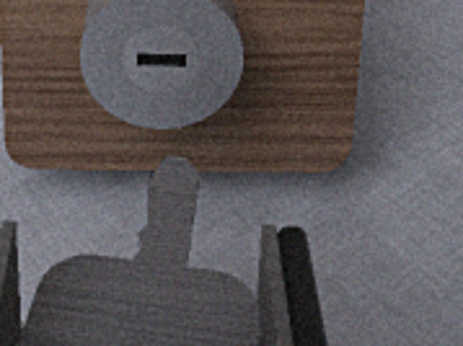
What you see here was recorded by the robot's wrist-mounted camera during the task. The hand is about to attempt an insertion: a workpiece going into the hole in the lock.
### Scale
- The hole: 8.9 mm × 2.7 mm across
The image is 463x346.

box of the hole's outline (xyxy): [137, 53, 186, 66]
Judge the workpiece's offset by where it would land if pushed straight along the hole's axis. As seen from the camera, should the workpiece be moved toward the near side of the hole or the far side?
near
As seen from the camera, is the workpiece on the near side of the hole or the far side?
far
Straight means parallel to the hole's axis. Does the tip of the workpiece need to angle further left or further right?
Further left
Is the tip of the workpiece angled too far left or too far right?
Too far right
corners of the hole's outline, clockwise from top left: (137, 53), (186, 53), (186, 66), (137, 66)
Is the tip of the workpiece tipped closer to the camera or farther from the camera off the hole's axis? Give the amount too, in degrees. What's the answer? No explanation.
farther, 1°
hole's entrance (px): (161, 59)
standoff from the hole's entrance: 25.4 mm
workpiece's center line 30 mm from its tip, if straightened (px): (180, 335)
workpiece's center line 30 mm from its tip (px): (142, 330)
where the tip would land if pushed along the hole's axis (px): (172, 63)
